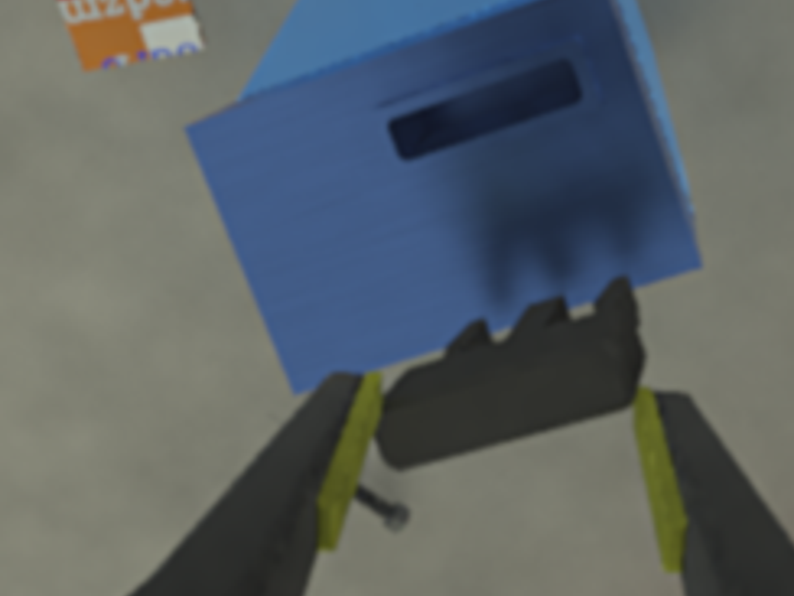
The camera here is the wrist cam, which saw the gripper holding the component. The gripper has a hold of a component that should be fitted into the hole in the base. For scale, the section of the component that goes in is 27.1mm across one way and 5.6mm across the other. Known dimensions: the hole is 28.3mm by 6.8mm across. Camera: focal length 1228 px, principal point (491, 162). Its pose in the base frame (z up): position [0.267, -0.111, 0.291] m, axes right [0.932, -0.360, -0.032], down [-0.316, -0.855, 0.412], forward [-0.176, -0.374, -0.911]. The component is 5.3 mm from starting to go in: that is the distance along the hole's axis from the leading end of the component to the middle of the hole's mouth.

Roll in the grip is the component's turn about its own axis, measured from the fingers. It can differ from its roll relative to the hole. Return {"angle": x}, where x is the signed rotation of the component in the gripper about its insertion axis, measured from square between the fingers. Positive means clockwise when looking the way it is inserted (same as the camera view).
{"angle": -23.1}
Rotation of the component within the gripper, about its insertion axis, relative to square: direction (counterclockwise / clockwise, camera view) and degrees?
counterclockwise, 23.1°
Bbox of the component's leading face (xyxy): [468, 273, 640, 357]
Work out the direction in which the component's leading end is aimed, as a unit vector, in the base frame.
[0.08, -0.31, -0.95]
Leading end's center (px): (552, 316)
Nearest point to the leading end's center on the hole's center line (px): (479, 117)
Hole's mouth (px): (483, 111)
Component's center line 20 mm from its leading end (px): (526, 359)
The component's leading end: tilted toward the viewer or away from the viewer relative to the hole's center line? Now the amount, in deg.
0.9° away
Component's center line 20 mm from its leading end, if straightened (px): (542, 368)
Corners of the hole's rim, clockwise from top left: (384, 120), (569, 55), (585, 100), (400, 164)
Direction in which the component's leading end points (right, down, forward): [0.21, -0.15, 0.96]
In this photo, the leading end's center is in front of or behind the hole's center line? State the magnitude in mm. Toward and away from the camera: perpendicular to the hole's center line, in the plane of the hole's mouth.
23 mm behind
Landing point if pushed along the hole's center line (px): (555, 304)
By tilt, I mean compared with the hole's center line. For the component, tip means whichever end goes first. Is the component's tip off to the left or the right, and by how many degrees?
The right, 6.6°
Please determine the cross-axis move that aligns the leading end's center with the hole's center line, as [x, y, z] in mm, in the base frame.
[0.0, 29.5, -6.9]
